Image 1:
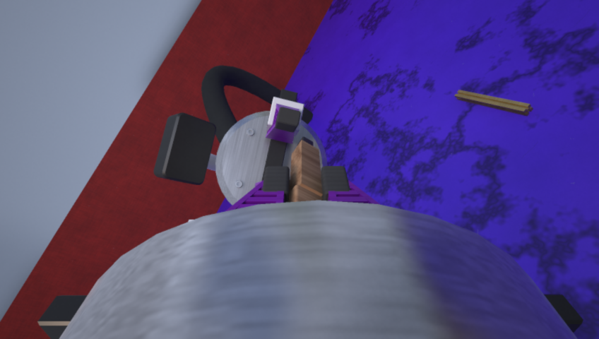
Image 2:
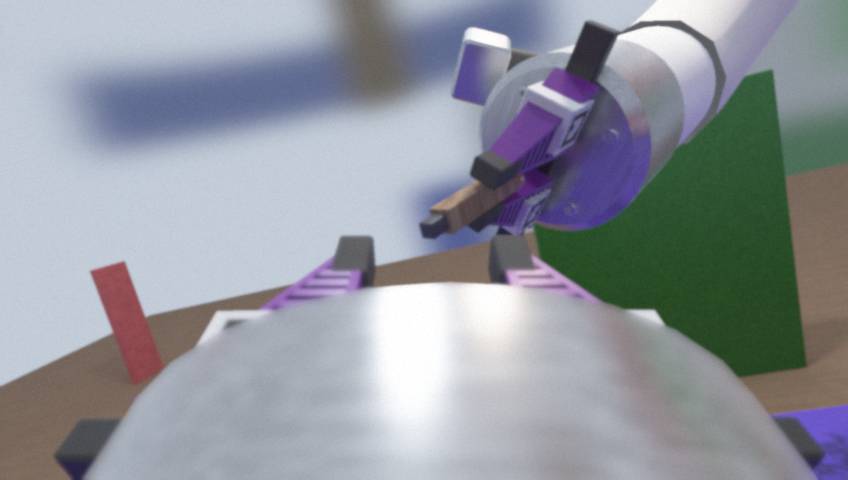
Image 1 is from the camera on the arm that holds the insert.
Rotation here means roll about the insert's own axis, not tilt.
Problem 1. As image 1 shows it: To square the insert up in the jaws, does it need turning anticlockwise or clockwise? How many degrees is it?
32° anticlockwise

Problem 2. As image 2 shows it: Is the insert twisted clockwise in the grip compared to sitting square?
No

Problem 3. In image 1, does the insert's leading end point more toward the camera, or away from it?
Away

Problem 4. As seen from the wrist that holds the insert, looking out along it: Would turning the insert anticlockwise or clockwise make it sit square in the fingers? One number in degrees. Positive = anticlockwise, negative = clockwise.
32

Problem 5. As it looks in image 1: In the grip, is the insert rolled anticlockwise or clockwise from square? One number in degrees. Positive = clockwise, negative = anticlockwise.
32
